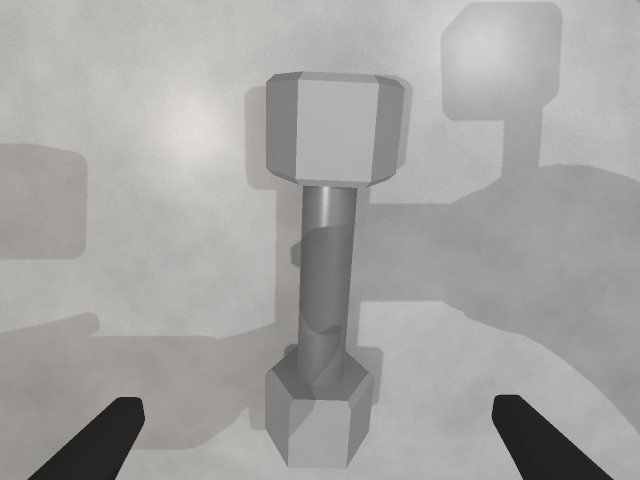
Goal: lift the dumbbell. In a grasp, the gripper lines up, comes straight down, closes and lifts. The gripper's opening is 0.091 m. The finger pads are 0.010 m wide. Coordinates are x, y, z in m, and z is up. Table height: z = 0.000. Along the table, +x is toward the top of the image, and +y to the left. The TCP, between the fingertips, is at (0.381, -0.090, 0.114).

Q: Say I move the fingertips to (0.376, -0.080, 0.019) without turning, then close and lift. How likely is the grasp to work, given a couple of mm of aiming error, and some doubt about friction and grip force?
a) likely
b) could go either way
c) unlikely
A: a

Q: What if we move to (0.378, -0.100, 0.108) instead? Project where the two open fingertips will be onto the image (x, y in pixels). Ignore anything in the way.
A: (190, 403) and (520, 401)

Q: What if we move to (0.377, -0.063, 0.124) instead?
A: (16, 451) and (396, 449)
